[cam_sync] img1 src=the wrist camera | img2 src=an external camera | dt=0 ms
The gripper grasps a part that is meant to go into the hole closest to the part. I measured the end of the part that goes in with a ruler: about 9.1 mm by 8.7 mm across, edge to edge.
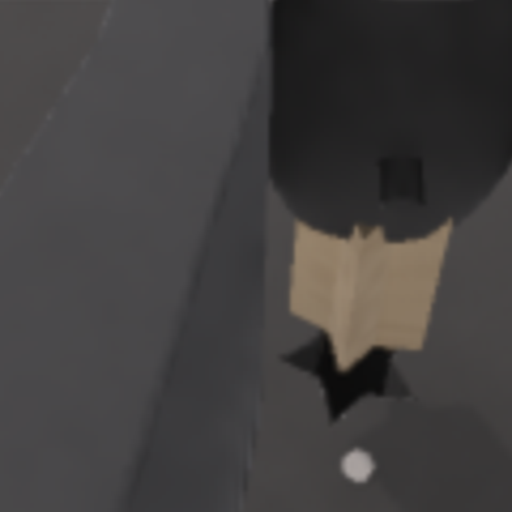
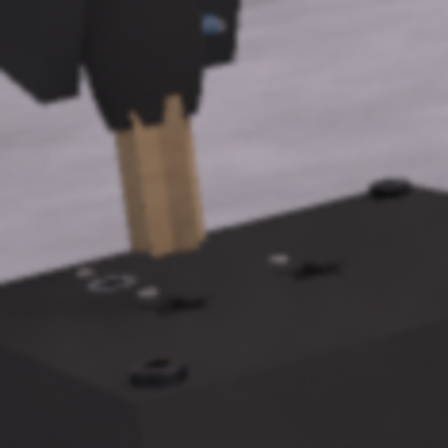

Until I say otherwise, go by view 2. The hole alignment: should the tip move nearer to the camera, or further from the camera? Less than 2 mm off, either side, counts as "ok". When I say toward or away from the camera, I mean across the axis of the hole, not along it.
ok
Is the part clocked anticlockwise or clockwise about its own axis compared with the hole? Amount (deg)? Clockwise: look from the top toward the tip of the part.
0.0°
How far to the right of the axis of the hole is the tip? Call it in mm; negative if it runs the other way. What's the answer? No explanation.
0
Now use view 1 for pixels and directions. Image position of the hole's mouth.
(352, 358)
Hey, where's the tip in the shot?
(360, 312)
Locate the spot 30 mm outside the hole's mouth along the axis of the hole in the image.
(391, 126)
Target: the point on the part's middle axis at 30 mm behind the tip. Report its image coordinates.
(403, 52)
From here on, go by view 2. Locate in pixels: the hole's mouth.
(178, 305)
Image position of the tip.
(170, 247)
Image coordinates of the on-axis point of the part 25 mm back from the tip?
(141, 35)
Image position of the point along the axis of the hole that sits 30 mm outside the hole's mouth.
(144, 53)
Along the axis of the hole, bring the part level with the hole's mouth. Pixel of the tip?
(178, 305)
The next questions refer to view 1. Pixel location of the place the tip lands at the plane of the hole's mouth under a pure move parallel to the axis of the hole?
(352, 358)
